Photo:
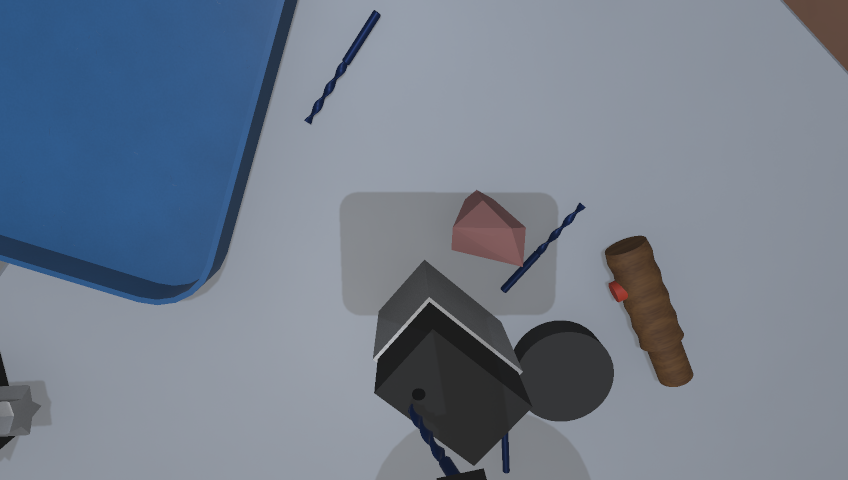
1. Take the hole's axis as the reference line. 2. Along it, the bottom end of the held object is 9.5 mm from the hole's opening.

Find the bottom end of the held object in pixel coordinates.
[410, 408]

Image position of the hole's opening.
[418, 394]

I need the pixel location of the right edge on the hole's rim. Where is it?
[425, 394]

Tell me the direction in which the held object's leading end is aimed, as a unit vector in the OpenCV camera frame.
[-0.34, -0.20, 0.92]

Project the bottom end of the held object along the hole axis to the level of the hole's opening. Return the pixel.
[410, 393]

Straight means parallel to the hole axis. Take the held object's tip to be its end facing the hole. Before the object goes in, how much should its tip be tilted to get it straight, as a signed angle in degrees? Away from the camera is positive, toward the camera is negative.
-2°

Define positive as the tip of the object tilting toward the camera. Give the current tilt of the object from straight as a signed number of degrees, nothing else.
-2

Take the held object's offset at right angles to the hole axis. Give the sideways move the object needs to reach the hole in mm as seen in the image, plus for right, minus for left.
+2.8 mm

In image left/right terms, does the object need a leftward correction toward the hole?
No

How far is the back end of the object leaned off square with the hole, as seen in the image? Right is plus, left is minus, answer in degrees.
18°

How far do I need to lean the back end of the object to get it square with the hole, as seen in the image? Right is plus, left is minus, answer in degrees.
-18°

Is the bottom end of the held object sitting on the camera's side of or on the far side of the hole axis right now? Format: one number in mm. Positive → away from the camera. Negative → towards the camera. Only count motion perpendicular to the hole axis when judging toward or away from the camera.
-0.5
